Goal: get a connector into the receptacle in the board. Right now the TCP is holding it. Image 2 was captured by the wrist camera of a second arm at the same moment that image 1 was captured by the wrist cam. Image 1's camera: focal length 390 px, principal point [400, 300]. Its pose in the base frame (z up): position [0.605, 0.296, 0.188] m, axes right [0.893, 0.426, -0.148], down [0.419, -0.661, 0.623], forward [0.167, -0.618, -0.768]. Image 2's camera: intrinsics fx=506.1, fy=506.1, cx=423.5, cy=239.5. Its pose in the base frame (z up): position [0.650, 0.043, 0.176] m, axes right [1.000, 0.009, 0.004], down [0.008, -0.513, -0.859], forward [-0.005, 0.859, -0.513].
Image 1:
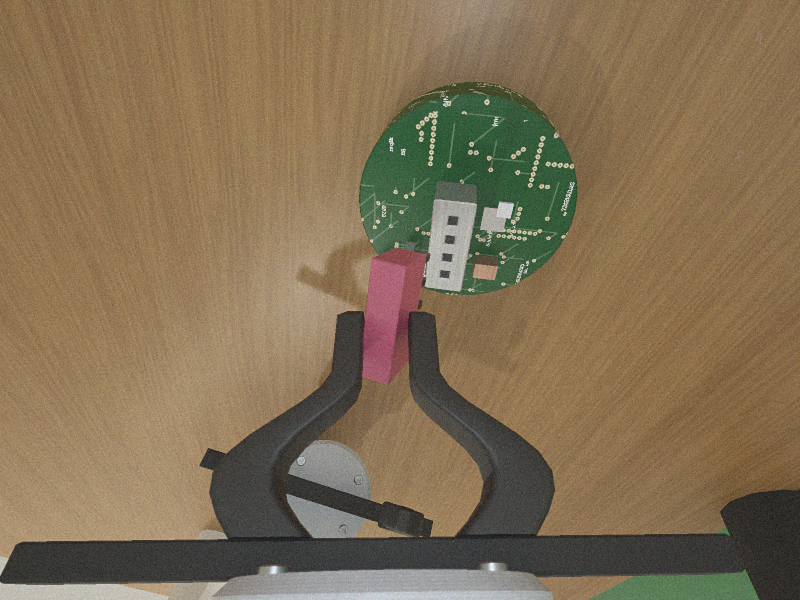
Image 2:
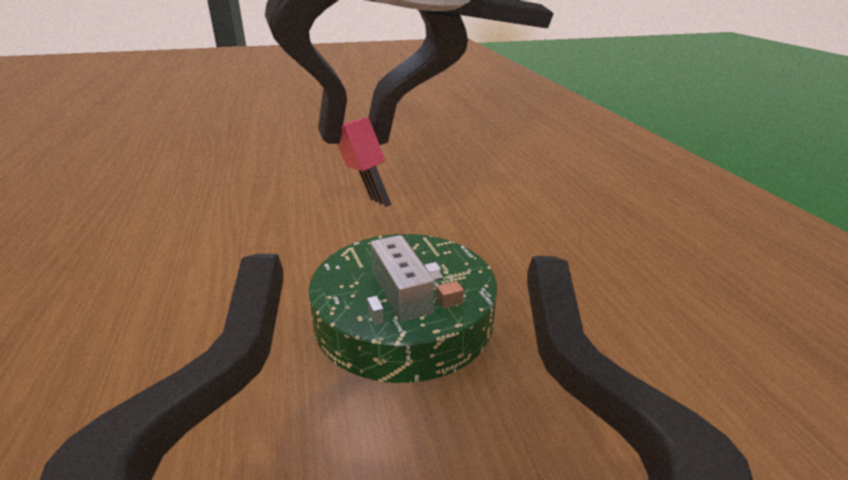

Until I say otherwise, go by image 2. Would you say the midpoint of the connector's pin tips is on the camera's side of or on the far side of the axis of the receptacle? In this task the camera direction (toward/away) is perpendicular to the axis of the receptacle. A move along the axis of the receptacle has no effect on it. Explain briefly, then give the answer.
Image 2: leading end at [380, 202], receptacle at [400, 259]
Image 1: leading end at [420, 291], receptacle at [448, 249]
Let g be the gap along the axis, d the offset away from image 2's camera, and s the offset to the right in image 2
s ≈ -7.5 mm
In image 2 it looks 22.7 mm out along the axis: 0.84 g + 0.54 d + 0.01 s = 22.7
In image 1 it looks 14.4 mm out along the axis: 0.52 g - 0.8 d + 0.3 s = 14.4
Solving: g = 28.6 mm, d = -2.2 mm
Final answer: Camera's side
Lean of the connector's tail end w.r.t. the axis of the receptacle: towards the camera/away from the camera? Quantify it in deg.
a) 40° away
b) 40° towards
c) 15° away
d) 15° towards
c
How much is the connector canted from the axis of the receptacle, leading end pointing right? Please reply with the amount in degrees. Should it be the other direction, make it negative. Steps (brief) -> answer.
Leading end at [380, 202]
30 mm back along its center line: [350, 129]
If it were straight, that would be at [377, 128]
The difference has a component of 27.6 px left
At about 2.71 px/mm, that's 27.6 / 2.71 = 10.2 mm
Its tail end leans asin(10.2 / 30) = 20° that way, so its leading end points right
Final answer: 20
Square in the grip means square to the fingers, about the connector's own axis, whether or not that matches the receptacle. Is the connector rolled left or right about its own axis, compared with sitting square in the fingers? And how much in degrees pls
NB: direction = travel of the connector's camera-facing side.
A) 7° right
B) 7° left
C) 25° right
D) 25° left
B
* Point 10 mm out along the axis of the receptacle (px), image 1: [447, 264]
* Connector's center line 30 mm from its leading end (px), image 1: [383, 321]
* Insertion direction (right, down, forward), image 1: [0.15, -0.62, 0.77]
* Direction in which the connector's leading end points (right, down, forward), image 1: [0.37, -0.28, 0.89]
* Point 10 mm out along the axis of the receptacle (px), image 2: [400, 239]
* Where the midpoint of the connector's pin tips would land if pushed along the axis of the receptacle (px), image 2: [383, 262]
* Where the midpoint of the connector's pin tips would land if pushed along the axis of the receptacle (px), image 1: [428, 246]
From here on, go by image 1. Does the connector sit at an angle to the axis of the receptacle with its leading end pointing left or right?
Right
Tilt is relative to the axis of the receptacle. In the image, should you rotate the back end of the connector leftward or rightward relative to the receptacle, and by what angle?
Rightward, 15°
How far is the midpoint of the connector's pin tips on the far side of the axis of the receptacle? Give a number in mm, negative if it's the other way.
-0.2
